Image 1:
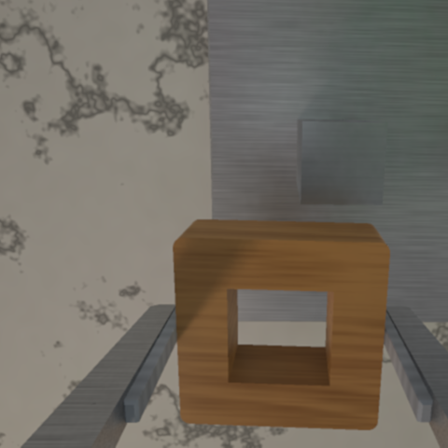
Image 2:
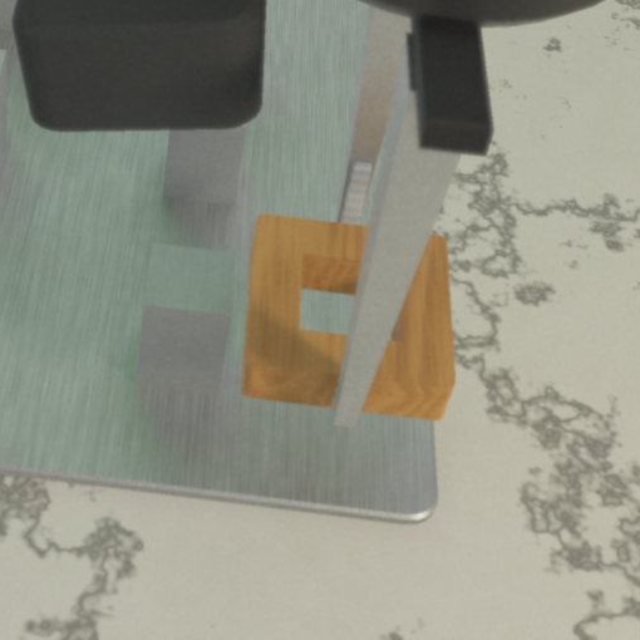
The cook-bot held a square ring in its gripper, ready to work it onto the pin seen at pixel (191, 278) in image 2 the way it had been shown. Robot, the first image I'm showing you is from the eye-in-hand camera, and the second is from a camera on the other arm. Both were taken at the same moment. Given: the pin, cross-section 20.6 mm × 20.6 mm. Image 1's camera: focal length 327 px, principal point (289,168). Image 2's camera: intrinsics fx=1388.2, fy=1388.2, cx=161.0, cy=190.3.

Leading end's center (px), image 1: (282,305)
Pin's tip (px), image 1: (343,164)
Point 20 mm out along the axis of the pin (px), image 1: (362,180)
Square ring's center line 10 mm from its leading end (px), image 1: (280,331)
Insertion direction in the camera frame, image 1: [-0.02, -0.17, 0.99]
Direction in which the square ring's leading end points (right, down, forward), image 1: [0.02, -0.17, 0.99]
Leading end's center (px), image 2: (342,330)
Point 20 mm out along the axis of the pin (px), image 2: (199,218)
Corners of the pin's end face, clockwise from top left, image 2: (152,242), (236,253), (231,315), (144,304)
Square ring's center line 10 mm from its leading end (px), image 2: (349,302)
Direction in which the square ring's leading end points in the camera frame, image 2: [-0.07, 0.70, 0.71]
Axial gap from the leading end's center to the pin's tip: 4.1 mm
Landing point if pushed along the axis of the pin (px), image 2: (339,342)
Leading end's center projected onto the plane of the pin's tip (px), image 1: (282,296)
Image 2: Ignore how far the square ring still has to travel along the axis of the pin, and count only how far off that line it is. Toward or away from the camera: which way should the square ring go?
Away from the camera
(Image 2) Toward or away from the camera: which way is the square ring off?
Toward the camera
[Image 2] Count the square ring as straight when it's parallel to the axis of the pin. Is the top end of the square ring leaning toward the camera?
Yes
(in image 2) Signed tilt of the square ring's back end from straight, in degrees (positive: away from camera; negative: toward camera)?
-2.3°
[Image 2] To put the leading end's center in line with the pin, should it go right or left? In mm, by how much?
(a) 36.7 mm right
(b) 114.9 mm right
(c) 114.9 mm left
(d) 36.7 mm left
d
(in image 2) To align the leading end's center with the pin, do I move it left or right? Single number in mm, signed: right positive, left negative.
-36.7
